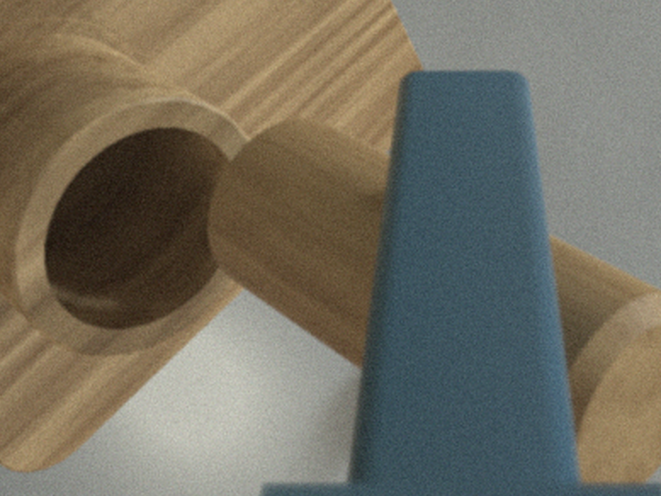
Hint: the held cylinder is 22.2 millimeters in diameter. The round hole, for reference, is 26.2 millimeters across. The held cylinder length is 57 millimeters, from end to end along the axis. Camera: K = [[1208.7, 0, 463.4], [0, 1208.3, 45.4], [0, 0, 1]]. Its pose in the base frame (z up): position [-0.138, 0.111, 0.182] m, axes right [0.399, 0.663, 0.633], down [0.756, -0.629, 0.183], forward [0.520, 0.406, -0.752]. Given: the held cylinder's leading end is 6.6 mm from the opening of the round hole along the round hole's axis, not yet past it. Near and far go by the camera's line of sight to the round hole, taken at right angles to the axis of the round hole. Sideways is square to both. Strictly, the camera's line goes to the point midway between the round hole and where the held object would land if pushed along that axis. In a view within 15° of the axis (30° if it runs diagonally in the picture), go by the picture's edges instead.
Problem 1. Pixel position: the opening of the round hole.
[147, 229]
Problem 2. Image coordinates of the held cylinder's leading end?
[275, 197]
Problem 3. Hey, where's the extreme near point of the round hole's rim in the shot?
[70, 180]
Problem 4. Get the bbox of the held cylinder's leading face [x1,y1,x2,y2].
[213, 128, 332, 266]
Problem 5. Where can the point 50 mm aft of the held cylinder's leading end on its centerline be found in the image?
[579, 378]
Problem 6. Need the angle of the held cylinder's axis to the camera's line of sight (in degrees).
43°
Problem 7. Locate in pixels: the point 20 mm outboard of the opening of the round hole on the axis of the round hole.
[238, 297]
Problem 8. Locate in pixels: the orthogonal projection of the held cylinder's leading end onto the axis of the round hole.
[175, 250]
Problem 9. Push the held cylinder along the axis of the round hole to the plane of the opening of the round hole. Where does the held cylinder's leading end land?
[246, 179]
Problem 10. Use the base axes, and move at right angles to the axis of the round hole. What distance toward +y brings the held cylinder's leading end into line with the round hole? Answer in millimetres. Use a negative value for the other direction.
-13.5
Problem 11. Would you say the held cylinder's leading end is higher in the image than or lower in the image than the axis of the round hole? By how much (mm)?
Higher, 11.8 mm
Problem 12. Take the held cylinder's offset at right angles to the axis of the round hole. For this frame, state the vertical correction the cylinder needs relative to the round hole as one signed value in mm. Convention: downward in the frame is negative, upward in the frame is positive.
-11.8 mm
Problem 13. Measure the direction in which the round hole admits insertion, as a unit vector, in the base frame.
[-0.12, 0.00, -0.99]
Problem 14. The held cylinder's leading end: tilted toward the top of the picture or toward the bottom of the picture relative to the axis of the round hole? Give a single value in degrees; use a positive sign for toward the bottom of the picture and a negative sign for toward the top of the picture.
1
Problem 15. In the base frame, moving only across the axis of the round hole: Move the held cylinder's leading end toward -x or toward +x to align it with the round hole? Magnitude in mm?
-x, 4.6 mm
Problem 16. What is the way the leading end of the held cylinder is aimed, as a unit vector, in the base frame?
[-0.13, -0.02, -0.99]
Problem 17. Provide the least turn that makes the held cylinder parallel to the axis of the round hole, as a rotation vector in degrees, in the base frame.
[1, -1, 0]
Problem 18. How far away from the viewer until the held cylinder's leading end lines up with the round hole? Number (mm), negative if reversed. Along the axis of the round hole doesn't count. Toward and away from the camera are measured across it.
-8.2
